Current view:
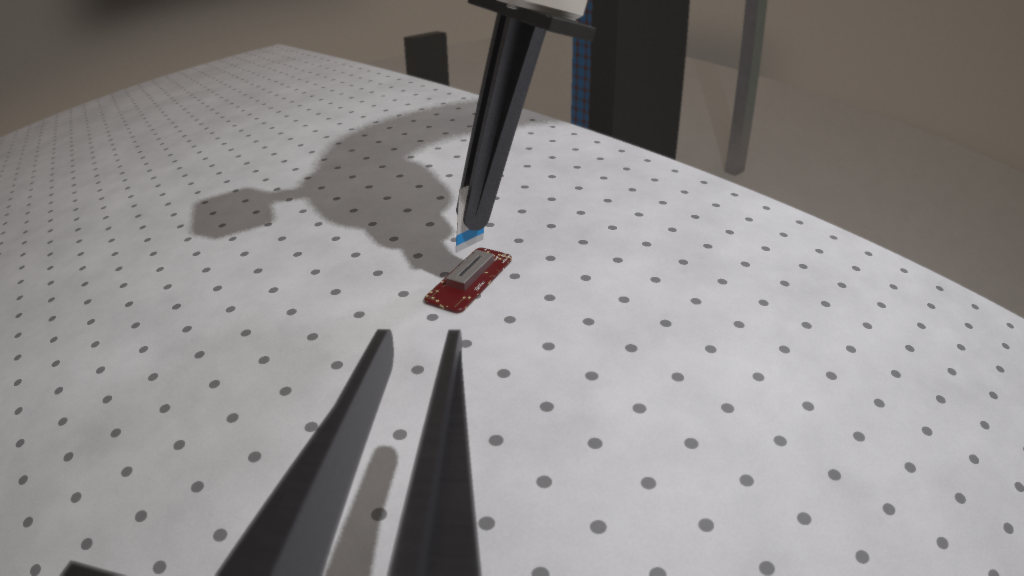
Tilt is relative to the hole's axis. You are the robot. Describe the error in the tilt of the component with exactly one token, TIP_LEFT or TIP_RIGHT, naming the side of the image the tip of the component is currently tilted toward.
TIP_LEFT
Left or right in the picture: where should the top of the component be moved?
Left
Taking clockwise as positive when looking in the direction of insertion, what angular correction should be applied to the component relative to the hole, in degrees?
-11.8°
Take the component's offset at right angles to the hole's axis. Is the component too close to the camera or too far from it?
Too far
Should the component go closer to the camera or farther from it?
Closer
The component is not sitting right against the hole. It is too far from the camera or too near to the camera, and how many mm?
Too far from the camera, by 1.9 mm.
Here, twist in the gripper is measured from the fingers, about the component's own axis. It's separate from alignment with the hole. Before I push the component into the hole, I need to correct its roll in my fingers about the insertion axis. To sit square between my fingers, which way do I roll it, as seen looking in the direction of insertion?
Clockwise
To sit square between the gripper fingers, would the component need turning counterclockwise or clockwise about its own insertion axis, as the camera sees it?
Clockwise
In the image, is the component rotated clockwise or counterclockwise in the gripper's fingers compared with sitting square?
counterclockwise
